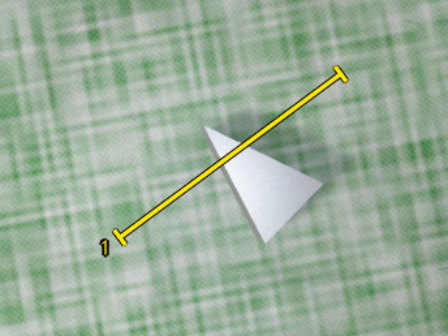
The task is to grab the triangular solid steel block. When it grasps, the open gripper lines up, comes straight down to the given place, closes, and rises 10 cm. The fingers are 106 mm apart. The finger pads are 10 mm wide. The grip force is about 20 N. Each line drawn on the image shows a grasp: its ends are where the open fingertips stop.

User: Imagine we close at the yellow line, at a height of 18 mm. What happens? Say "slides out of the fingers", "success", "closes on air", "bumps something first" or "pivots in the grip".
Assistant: success
